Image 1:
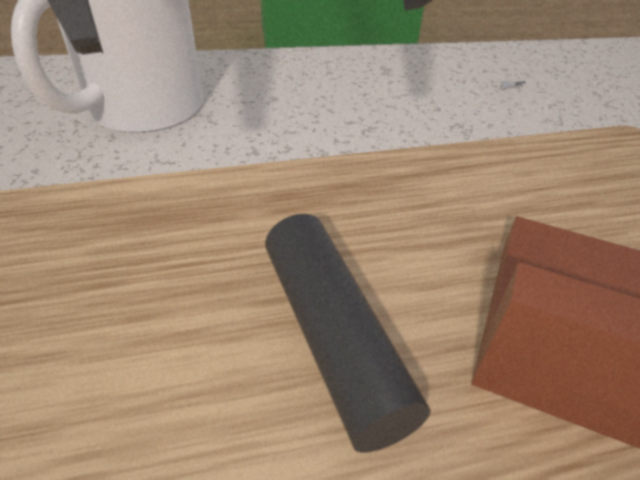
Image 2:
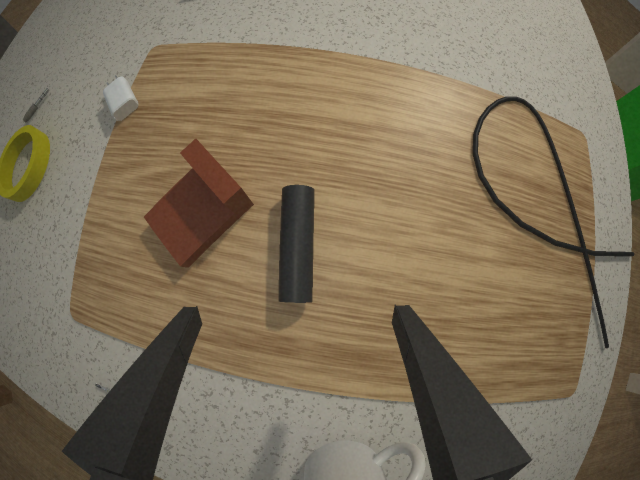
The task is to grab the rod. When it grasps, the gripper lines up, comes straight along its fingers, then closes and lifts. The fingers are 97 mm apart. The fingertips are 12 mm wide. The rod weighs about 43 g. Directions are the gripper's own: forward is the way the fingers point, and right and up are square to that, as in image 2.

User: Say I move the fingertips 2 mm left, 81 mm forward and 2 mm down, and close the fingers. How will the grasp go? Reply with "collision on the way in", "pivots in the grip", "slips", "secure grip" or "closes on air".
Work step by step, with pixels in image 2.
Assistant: Open fingertips: [230, 243] and [364, 241]
Their height above the table: 34 mm
Way in: clear.
Between the pads: nothing. They close 5 mm short of it.
Answer: closes on air

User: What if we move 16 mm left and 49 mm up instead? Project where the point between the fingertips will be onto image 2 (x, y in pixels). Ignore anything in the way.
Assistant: [250, 223]

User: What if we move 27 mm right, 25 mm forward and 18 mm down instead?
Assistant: [344, 311]

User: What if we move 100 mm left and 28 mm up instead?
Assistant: [102, 267]

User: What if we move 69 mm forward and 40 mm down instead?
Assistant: [301, 296]
